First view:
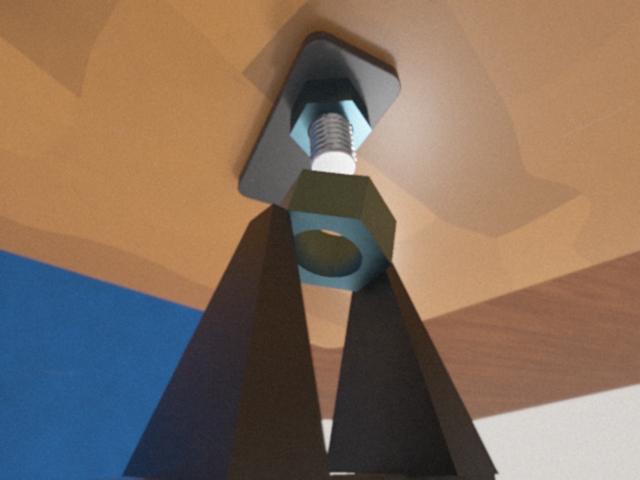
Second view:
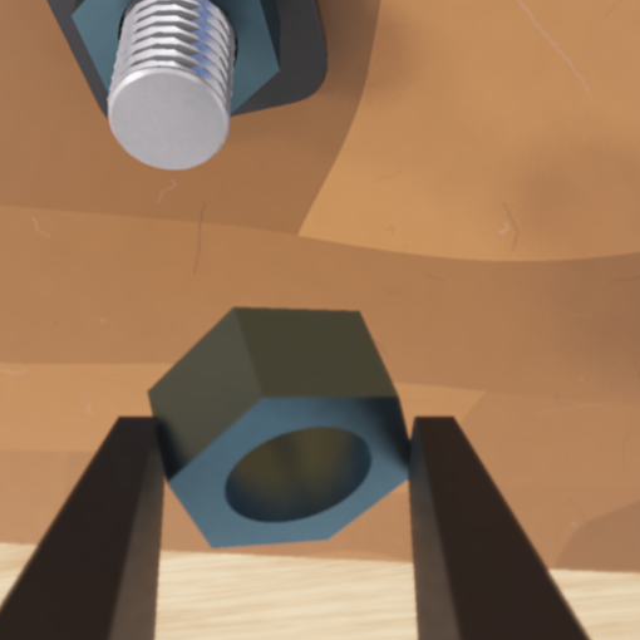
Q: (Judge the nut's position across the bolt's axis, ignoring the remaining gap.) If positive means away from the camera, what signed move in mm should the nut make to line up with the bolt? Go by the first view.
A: +18.5 mm

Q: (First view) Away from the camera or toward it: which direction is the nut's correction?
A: Away from the camera.

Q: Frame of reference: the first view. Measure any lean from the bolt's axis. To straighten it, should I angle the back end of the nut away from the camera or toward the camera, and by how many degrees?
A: Away from the camera, 7 degrees

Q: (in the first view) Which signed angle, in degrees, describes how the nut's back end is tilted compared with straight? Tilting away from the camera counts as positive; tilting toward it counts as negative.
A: -7°

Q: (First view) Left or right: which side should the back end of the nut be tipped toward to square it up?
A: Right
